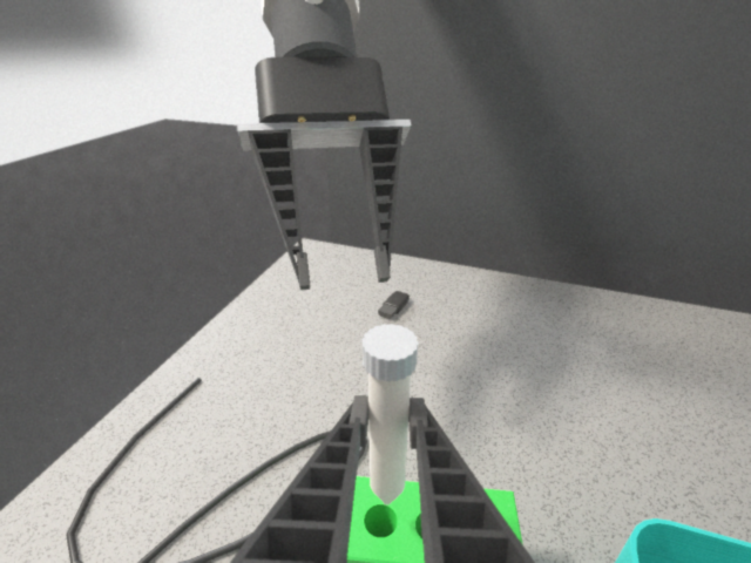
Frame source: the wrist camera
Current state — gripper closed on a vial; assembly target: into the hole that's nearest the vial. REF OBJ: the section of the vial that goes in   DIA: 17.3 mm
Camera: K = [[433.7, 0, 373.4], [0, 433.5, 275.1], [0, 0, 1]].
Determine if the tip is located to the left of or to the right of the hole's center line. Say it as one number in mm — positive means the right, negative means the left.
3

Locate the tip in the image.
(387, 501)

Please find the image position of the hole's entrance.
(380, 520)

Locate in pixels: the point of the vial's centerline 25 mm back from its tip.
(387, 470)

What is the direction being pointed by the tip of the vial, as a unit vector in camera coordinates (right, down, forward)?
[0.01, 0.86, 0.52]

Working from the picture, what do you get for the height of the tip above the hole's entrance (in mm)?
18

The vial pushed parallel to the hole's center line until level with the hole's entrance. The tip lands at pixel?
(386, 521)
